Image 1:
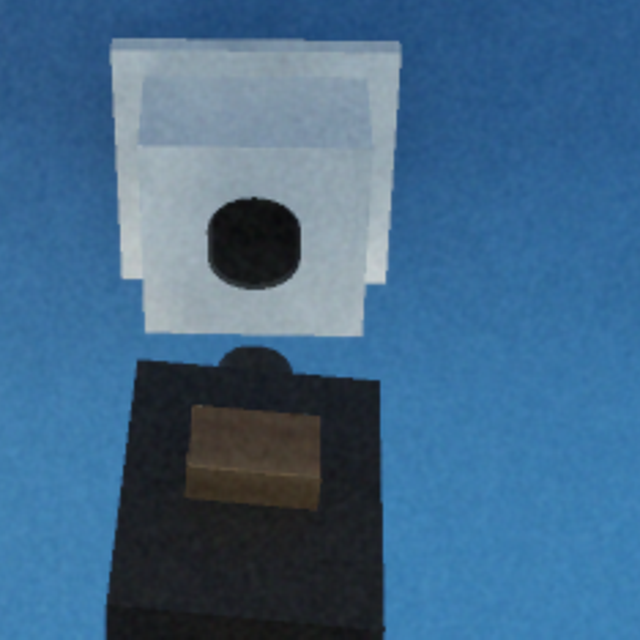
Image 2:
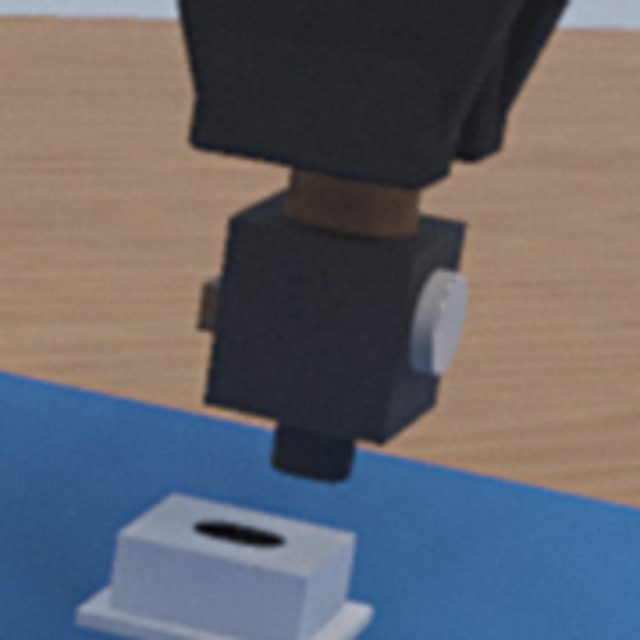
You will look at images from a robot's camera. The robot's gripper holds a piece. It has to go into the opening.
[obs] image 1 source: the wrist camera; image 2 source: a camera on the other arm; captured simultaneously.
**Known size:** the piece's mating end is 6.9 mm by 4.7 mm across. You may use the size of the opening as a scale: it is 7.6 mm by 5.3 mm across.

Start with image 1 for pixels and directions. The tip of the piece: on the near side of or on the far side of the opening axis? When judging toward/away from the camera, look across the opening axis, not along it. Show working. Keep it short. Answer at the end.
Image 1: tip at (254, 382), opening at (254, 244)
Image 2: tip at (310, 471), opening at (239, 534)
Let g be the gap along the axis, d the offset away from image 1's camera, and s the offset to the right in image 1
s ≈ 0.0 mm
In image 1 it looks 8.2 mm out along the axis: 0.72 g + 0.7 d = 8.2
In image 2 it looks 5.8 mm out along the axis: 0.96 g - 0.07 d + 0.28 s = 5.8
Solving: g = 6.4 mm, d = 5.1 mm
Final answer: far side
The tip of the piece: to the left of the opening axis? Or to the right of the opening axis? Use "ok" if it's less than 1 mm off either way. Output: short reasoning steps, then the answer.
Tip at (254, 382), opening at (254, 244)
Gap along the axis ≈ 6.4 mm
Pushed straight in, it lands at (254, 301)
Its miss has a component of 0.6 px right
Scale that way ≈ 15.82 px/mm
Offset = 0.6 / 15.82 = 0.0 mm
Final answer: ok
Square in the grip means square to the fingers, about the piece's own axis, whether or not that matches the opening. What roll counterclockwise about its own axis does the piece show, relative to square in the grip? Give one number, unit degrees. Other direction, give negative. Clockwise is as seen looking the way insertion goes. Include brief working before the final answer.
Across its tip, its midline runs from (215, 378) to (292, 385)
Square in the fingers, that would run from (215, 380) to (292, 384)
So it's rolled about 3° clockwise
Final answer: -3
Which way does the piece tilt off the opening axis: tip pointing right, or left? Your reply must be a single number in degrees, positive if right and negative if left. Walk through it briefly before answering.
Tip at (254, 382)
10 mm back along its center line: (246, 525)
If it were straight, that would be at (253, 525)
The difference has a component of 7.3 px left
At about 17.87 px/mm, that's 7.3 / 17.87 = 0.4 mm
Its tail end leans asin(0.4 / 10) = 2° that way, so its tip points right
Final answer: 2
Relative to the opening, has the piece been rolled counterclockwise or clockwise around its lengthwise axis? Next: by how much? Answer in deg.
3° clockwise
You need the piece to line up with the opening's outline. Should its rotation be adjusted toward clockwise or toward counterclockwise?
It should be adjusted toward counterclockwise.
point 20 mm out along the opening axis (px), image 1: (252, 524)
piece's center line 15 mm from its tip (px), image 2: (338, 289)
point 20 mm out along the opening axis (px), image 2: (276, 293)
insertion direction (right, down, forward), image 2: [-0.11, 0.89, 0.44]
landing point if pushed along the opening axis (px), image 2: (297, 547)
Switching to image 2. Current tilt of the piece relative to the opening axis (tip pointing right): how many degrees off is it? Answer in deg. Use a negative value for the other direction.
1
